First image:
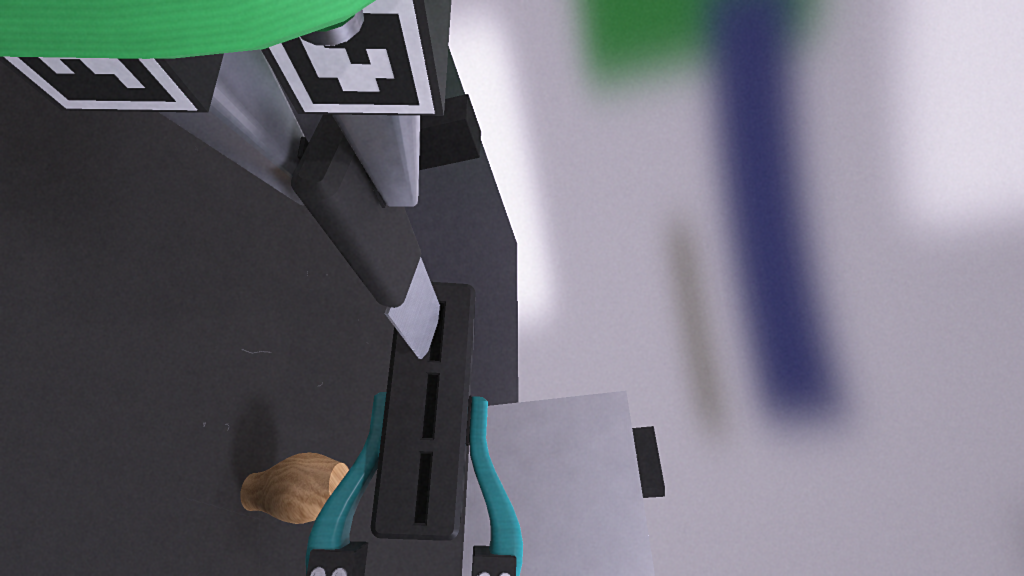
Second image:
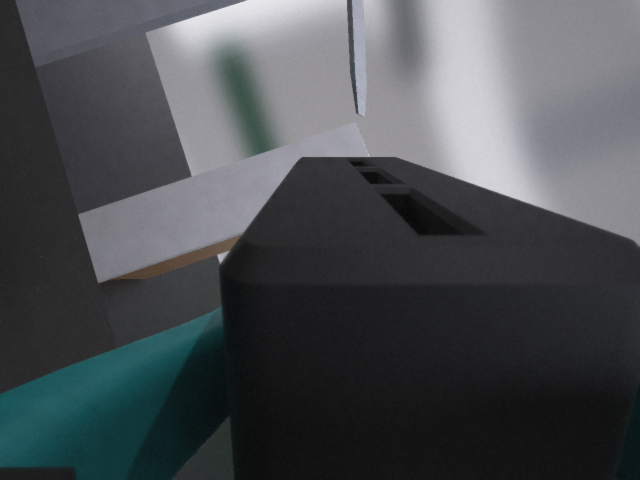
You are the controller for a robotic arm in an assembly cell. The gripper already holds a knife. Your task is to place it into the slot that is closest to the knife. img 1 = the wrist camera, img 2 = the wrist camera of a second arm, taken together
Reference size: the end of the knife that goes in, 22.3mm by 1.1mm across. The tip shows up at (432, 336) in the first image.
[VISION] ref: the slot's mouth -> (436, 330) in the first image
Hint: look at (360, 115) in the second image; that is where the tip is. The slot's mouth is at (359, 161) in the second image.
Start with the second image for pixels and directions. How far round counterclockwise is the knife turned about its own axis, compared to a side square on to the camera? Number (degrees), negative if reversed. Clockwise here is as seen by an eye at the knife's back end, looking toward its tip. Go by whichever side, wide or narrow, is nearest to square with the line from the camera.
-7.0
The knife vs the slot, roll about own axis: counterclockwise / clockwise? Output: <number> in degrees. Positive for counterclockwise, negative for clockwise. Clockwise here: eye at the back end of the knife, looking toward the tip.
-12.9
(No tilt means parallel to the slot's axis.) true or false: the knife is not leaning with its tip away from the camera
true
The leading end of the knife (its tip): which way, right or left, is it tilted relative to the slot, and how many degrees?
Right, 4.1°
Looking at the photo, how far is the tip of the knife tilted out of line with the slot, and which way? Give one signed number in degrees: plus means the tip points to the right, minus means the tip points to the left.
4.1°
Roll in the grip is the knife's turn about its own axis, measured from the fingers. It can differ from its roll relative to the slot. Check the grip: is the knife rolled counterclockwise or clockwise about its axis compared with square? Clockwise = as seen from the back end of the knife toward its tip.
clockwise
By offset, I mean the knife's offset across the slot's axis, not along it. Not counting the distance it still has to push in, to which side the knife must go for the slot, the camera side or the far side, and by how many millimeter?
To the far side, 5 mm.
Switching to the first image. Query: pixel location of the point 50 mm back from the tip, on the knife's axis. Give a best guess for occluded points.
(410, 295)
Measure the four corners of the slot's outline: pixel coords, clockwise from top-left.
(434, 302), (444, 302), (439, 360), (429, 360)
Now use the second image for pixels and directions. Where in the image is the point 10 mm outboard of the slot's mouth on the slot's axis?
(361, 122)
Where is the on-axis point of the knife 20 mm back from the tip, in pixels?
(357, 25)
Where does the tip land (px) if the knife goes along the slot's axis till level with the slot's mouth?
(359, 163)
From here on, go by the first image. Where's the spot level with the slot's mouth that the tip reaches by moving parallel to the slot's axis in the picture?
(434, 342)
